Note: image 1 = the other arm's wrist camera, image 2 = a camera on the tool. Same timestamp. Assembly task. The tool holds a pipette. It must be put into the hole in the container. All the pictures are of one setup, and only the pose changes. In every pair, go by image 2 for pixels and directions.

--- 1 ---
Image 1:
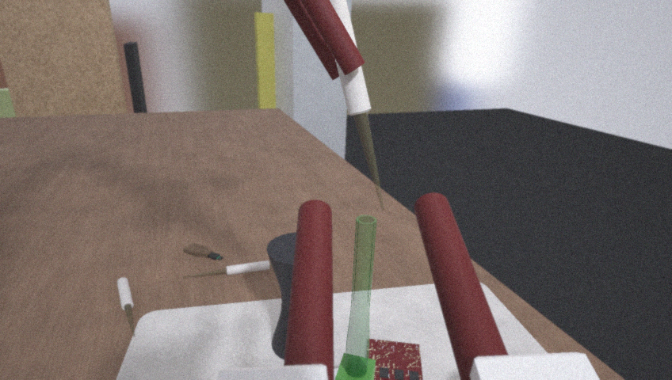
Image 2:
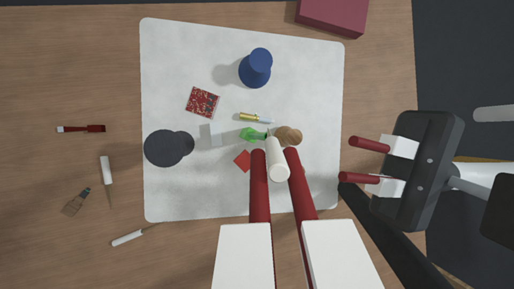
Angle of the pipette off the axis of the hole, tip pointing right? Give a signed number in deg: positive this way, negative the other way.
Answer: 11
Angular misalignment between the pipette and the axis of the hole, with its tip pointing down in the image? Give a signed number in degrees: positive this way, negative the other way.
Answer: -14
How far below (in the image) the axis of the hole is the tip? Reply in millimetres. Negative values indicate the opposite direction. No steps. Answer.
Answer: -9.6
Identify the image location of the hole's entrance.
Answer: [268, 136]
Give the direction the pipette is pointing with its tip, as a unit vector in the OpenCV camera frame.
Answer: [0.00, -0.31, 0.95]

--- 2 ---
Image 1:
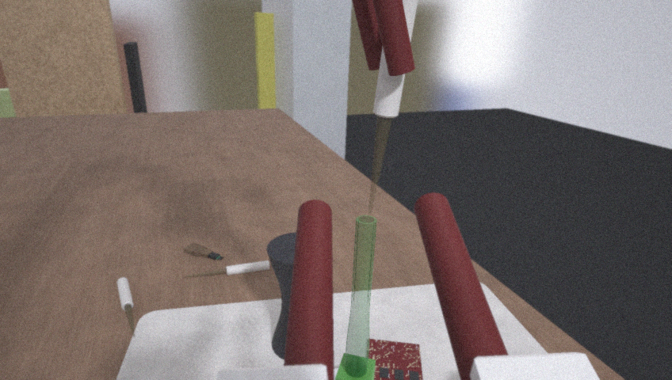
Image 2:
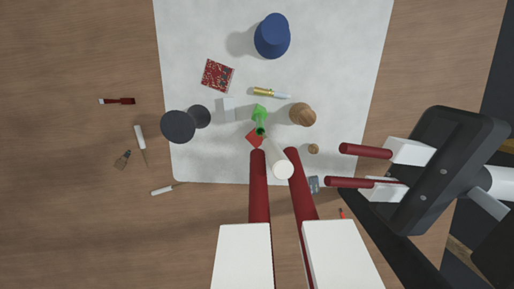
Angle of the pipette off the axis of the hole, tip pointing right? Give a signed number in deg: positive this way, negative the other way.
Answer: -5
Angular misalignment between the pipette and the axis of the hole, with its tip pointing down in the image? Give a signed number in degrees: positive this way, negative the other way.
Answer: 3
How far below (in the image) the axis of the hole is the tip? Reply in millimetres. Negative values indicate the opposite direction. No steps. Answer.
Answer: -0.9
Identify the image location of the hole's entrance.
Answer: [260, 131]
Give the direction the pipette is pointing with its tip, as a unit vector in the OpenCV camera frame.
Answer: [-0.07, -0.26, 0.96]

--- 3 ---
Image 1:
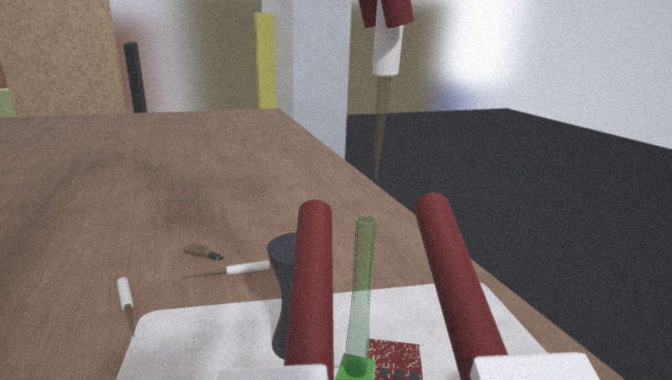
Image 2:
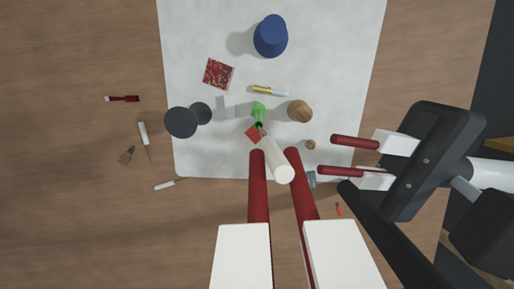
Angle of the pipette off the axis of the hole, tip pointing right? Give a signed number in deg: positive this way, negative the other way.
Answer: -7
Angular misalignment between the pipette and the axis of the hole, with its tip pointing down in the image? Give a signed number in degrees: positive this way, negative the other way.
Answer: -2
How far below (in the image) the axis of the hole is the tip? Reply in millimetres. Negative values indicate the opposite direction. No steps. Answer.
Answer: -3.4
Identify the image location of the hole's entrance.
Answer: [258, 125]
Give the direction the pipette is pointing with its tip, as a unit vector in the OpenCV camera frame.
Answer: [-0.12, -0.34, 0.93]

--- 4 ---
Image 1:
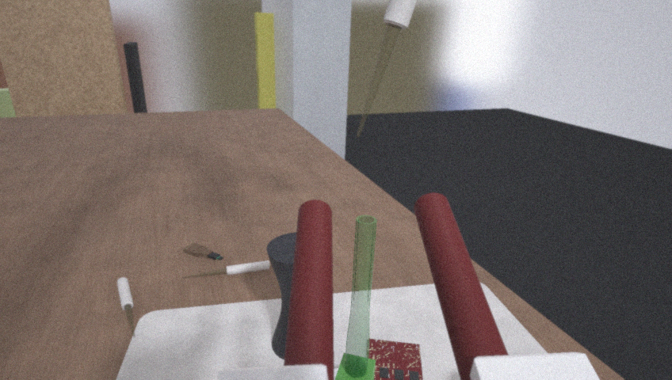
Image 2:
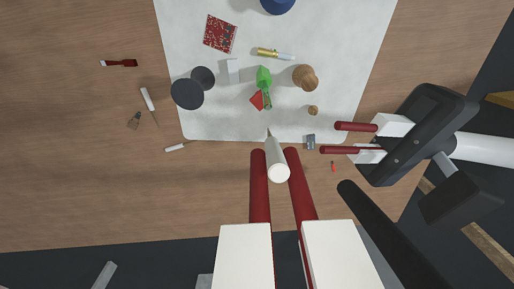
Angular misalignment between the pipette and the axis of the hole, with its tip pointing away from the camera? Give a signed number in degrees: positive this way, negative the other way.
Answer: 16
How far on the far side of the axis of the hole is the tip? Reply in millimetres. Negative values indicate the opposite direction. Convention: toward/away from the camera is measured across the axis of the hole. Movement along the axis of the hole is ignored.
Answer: 6.2
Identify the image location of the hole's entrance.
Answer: [267, 106]
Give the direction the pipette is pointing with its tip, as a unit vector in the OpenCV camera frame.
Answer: [0.00, -0.31, 0.95]

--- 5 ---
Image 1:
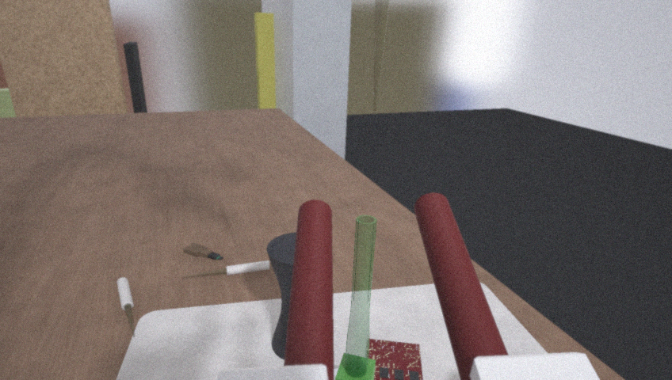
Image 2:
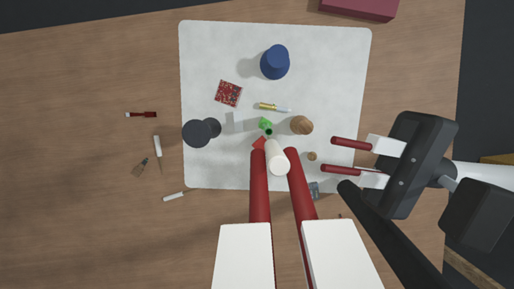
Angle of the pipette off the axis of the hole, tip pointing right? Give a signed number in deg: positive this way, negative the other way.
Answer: 0
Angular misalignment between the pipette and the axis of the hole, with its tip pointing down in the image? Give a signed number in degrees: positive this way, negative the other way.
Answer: 0
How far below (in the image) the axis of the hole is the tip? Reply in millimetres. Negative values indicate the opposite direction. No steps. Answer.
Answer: -2.1
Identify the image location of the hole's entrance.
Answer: [268, 131]
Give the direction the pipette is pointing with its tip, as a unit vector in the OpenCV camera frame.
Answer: [0.00, -0.19, 0.98]

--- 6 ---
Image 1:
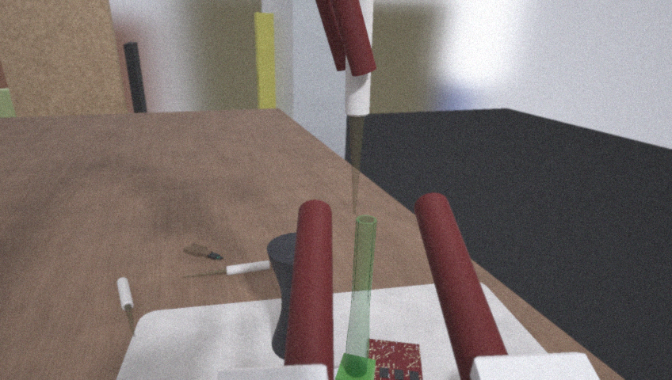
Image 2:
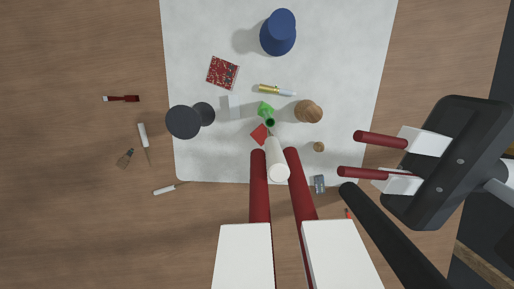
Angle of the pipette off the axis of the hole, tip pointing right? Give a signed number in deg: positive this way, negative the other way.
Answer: 0
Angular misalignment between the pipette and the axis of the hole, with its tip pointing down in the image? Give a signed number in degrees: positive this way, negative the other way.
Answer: -2
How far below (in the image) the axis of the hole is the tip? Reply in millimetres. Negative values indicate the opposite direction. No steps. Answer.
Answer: 6.1
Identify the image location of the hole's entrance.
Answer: [270, 122]
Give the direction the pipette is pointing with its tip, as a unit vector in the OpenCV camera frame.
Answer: [0.00, -0.31, 0.95]
